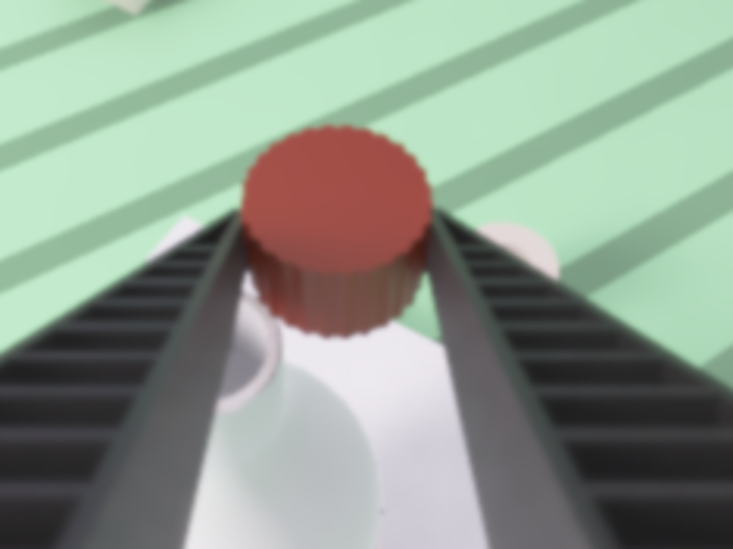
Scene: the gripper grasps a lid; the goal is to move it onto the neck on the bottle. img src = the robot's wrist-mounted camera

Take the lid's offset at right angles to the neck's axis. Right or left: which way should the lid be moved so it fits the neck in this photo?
left

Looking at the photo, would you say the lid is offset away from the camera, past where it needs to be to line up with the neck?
Yes

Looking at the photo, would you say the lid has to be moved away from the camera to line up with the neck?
No

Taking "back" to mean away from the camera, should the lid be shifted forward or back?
forward
